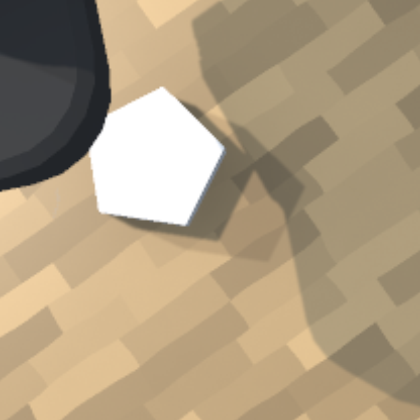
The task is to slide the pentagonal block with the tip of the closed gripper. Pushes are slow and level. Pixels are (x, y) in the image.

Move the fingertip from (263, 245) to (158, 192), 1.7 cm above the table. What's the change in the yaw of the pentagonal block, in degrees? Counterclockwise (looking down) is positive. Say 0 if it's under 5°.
-24
